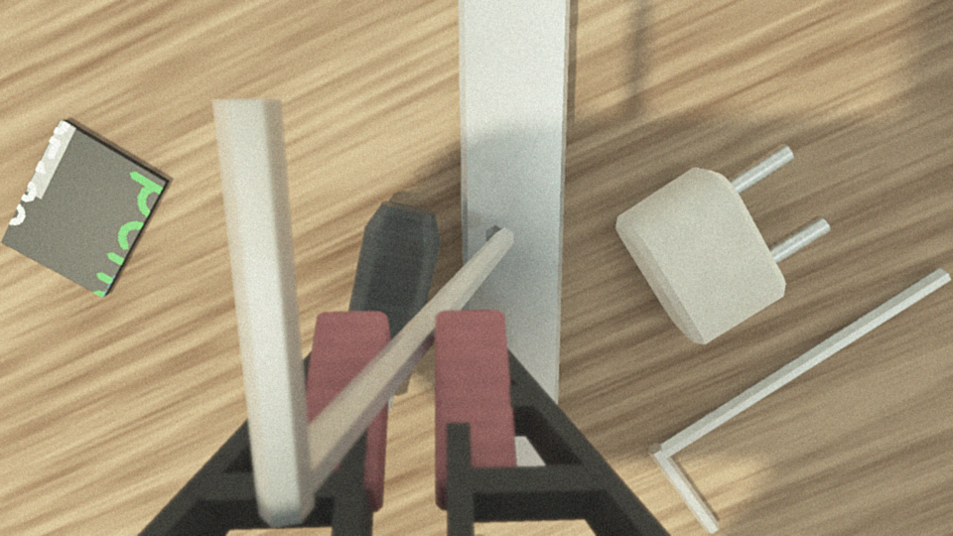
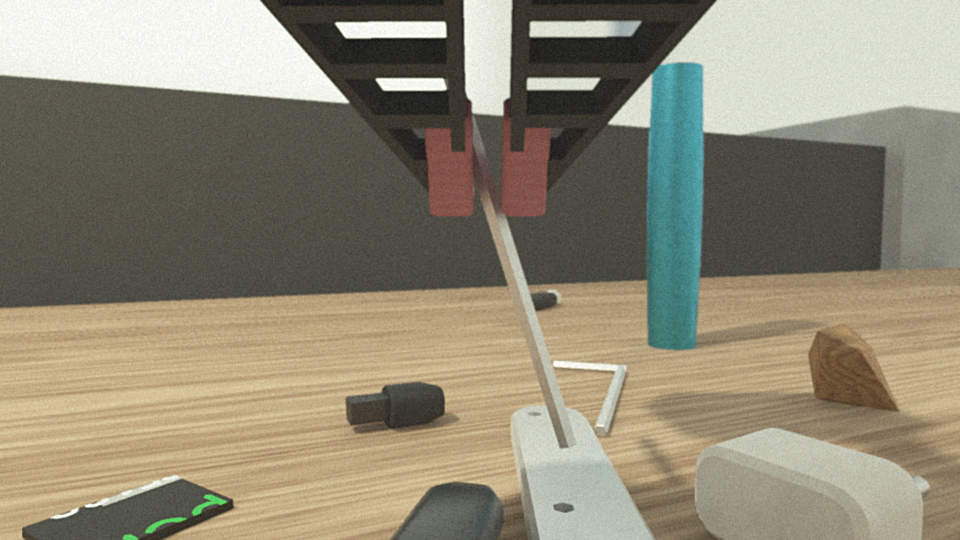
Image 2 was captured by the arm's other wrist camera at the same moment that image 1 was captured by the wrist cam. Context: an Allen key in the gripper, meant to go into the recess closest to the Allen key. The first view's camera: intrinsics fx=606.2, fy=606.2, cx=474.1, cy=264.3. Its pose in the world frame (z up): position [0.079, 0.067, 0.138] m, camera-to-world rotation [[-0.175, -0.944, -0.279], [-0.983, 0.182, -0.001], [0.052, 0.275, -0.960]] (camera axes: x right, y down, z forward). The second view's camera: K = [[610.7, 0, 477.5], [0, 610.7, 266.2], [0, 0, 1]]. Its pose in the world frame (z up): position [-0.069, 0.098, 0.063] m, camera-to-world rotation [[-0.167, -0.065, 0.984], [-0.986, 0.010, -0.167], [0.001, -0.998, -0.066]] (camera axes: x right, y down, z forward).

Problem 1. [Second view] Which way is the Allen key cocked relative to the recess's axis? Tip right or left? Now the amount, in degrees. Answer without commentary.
Right, 17 degrees

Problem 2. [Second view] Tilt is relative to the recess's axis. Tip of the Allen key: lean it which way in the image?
Left

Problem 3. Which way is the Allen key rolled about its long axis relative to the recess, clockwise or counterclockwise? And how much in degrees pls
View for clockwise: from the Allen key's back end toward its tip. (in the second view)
Clockwise, 1 degree

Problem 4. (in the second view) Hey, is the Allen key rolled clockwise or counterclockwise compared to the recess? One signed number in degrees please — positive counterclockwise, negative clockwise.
-1

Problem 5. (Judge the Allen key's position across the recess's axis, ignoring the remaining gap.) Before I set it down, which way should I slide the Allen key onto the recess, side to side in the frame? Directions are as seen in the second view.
Left

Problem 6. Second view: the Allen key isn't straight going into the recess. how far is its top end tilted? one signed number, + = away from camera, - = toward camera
-3°

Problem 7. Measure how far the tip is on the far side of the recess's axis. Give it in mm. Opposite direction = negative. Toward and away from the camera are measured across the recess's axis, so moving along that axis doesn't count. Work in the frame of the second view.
+3

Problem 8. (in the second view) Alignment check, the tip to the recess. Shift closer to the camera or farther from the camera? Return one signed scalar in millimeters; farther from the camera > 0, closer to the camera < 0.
-3
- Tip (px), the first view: (505, 237)
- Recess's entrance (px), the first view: (495, 235)
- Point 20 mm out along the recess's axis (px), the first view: (504, 259)
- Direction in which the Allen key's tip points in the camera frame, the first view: [0.25, -0.28, 0.93]
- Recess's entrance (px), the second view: (563, 507)
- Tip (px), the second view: (567, 445)
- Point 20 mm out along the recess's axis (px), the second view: (564, 410)
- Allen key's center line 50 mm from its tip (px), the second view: (494, 211)
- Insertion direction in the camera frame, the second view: [0.00, 1.00, 0.07]
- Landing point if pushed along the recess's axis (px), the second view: (567, 502)
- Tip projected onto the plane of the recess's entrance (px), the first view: (499, 224)

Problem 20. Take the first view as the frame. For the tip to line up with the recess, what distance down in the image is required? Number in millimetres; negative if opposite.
+2

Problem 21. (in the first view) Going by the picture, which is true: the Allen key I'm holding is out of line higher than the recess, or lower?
higher
